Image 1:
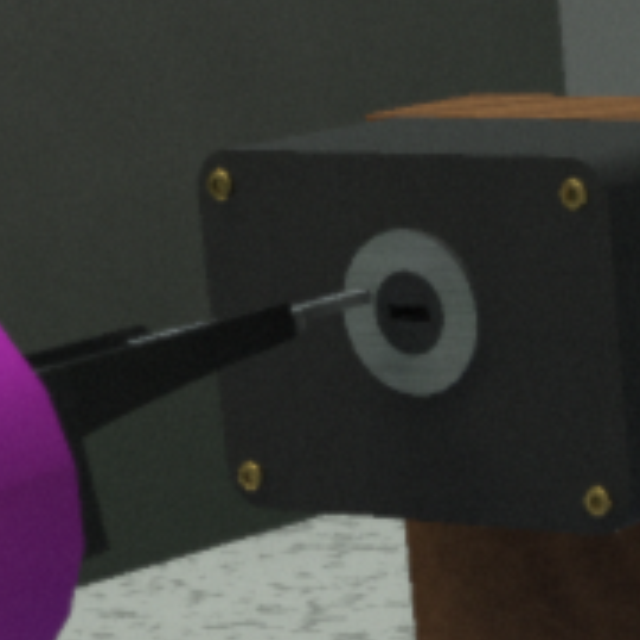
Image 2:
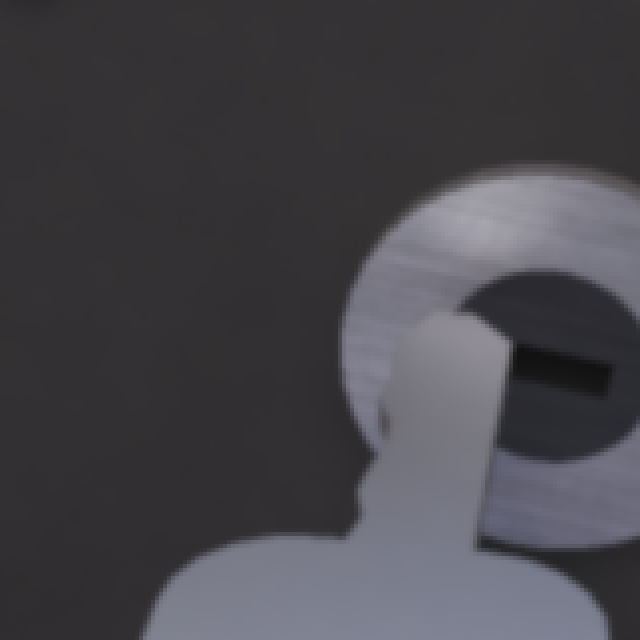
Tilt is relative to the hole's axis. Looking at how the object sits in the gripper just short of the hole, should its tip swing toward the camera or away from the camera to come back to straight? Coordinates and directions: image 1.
Its tip should swing 2° toward the camera.

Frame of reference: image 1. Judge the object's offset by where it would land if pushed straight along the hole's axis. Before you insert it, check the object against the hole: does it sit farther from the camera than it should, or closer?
Farther

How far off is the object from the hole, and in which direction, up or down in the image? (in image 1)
4.4 mm up

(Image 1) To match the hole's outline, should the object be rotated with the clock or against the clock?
with

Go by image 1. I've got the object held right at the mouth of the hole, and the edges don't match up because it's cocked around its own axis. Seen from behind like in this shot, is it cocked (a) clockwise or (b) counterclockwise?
b
